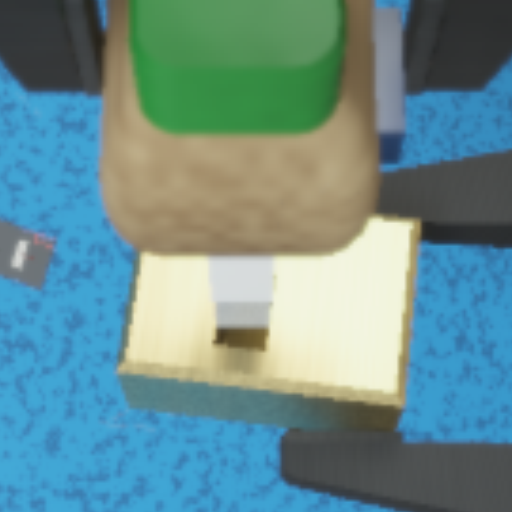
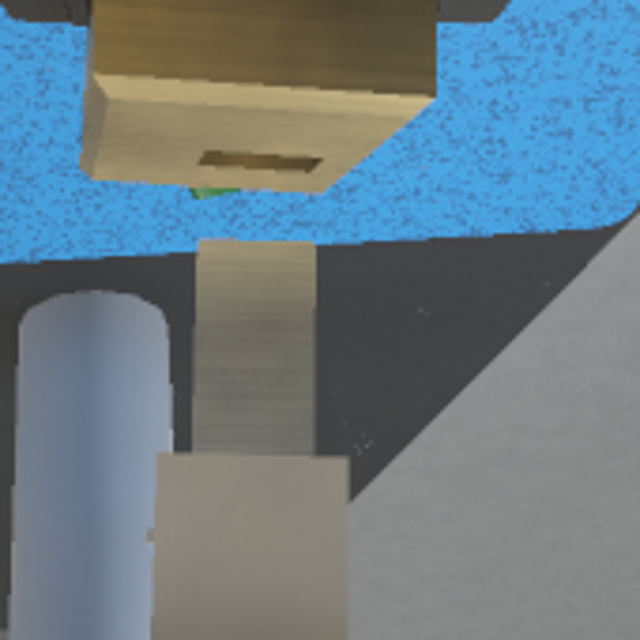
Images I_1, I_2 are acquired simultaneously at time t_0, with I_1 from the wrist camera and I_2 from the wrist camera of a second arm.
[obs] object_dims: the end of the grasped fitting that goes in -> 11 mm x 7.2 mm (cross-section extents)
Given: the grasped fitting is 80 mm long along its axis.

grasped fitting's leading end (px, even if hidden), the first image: (243, 288)
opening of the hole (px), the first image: (244, 309)
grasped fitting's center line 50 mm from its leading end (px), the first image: (240, 121)
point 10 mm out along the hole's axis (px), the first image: (243, 284)
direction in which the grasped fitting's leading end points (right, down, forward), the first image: [0.05, 0.35, 0.94]
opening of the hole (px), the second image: (259, 161)
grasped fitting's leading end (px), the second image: (255, 246)
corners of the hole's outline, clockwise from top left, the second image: (205, 150), (325, 158), (309, 172), (196, 165)
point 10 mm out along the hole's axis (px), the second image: (255, 265)
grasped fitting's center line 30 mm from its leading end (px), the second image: (249, 572)
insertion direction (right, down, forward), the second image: [0.04, -0.98, 0.18]
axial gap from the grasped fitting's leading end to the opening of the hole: 8.2 mm
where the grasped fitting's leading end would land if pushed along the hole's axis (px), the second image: (258, 161)
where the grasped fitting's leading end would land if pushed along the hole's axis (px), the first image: (244, 308)

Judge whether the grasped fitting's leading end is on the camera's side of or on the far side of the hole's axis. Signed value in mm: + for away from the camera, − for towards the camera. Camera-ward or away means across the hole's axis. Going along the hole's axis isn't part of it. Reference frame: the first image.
0.1

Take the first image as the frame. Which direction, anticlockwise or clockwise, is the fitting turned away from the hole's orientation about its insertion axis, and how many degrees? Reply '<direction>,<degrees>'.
anticlockwise,7

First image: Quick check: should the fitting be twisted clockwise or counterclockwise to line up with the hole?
clockwise
